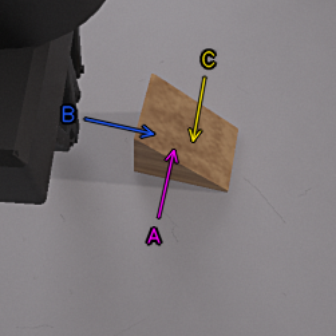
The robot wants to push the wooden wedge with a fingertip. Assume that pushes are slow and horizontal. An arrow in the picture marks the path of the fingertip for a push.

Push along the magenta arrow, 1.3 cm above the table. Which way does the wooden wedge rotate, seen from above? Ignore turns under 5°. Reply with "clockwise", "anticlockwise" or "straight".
straight
